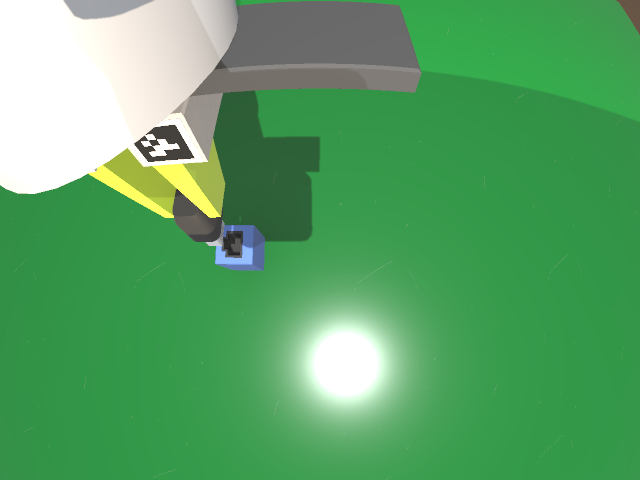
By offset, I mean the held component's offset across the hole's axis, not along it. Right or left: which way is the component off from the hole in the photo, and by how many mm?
Left, 3.3 mm

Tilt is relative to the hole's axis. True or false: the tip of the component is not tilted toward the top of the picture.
True

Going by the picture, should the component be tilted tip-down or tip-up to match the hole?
tip-up

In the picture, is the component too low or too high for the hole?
It's too high in the picture.
